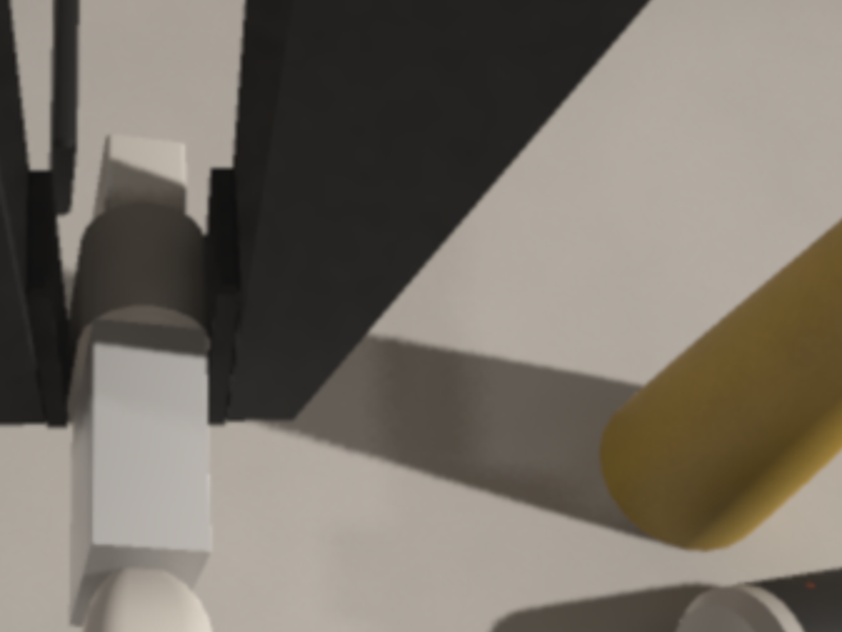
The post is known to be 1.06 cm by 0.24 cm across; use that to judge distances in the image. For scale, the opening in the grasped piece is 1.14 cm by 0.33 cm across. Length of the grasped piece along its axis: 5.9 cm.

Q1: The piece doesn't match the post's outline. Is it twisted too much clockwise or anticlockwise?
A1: clockwise

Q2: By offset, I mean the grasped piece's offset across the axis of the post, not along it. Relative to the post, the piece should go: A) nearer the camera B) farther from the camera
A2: A

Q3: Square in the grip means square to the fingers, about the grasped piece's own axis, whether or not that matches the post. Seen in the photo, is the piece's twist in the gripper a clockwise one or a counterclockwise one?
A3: It's a clockwise twist.

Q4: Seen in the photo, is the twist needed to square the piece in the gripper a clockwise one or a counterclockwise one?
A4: It's a counterclockwise twist.

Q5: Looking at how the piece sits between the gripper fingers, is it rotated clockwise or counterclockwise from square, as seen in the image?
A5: Clockwise

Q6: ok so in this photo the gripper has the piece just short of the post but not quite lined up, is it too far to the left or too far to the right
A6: too far to the right

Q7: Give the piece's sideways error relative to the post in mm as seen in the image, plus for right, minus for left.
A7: +7 mm
